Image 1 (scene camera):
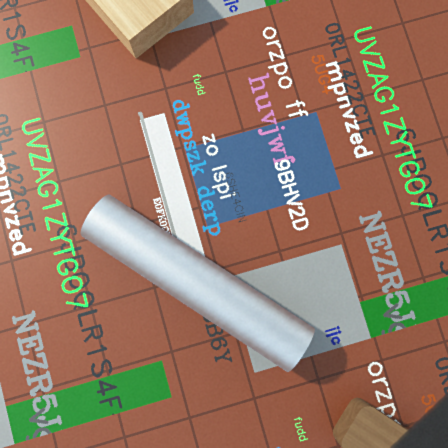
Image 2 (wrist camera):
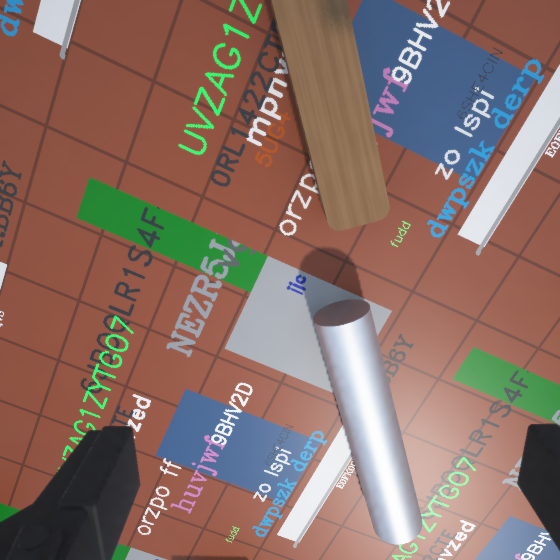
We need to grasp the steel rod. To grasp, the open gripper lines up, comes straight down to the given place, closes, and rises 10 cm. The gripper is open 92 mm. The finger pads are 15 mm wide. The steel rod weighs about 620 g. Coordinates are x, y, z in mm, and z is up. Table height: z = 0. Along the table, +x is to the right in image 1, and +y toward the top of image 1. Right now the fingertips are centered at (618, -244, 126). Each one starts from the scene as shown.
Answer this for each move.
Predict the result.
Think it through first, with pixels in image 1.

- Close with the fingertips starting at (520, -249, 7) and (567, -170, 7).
Open fingertips: (155, 353) and (242, 211)
Their height above the table: 7 mm
Way in: clear.
The fingers overlap it by 20 mm from their tips.
Width at the pads: 27 mm
Once gripped, the pads press on it head-on.
Weight: about 620 g
Center of mass: (196, 281), 1 mm horizontally from the middle of where it's gripped
The pads can hold that.
Answer: It's held firmly, and lifts cleanly.

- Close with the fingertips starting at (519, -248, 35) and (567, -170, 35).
Open fingertips: (148, 358) and (243, 203)
Their height above the table: 35 mm
Way in: clear.
Between the pads: nothing. They close 7 mm short of it.
Answer: The fingers miss it, and close on air.
